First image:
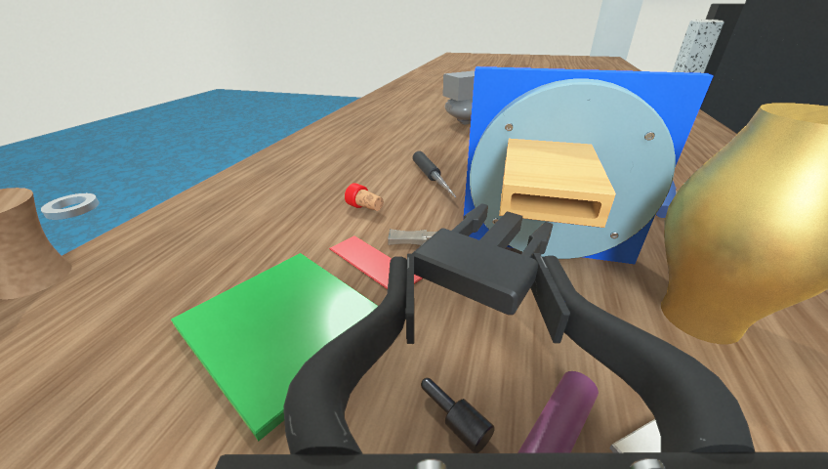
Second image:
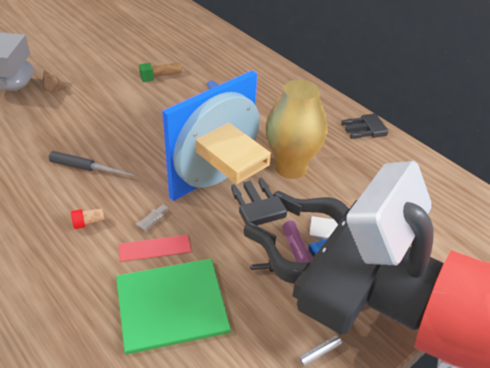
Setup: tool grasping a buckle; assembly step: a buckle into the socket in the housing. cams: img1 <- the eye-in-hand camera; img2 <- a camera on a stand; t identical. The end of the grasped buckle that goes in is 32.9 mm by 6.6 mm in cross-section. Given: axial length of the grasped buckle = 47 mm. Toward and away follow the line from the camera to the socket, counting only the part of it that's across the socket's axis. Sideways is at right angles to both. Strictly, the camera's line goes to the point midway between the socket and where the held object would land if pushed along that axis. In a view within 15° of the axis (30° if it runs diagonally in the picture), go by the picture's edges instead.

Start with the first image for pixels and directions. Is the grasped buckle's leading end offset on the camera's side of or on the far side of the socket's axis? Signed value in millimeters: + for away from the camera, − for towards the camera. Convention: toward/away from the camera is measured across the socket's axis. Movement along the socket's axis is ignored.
2

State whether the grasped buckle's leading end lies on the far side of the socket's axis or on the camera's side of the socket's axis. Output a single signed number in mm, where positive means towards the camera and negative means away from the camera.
-2

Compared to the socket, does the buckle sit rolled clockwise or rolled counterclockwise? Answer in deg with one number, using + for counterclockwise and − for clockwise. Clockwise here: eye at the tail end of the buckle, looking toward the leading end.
0

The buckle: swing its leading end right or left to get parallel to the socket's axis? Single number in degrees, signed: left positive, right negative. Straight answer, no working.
19

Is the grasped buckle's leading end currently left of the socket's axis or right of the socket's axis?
left

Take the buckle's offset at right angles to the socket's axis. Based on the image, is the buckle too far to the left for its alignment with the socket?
Yes

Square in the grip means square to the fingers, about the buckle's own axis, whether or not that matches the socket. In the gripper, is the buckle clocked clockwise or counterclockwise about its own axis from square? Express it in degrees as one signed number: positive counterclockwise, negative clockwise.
0
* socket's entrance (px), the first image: (554, 205)
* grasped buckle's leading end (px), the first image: (514, 220)
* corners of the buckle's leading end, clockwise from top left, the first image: (481, 203), (553, 223), (549, 238), (479, 216)
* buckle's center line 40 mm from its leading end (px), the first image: (468, 272)
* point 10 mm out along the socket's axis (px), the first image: (555, 218)
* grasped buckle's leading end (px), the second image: (246, 183)
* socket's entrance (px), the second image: (253, 168)
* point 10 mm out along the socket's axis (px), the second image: (261, 174)
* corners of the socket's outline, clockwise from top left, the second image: (239, 173), (267, 157), (267, 163), (239, 179)
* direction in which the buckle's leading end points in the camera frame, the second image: [-0.37, -0.65, 0.66]
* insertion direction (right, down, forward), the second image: [-0.67, -0.53, 0.52]
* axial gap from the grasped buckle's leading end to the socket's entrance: 7 mm
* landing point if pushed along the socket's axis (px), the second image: (241, 179)
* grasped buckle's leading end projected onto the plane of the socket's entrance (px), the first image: (514, 211)
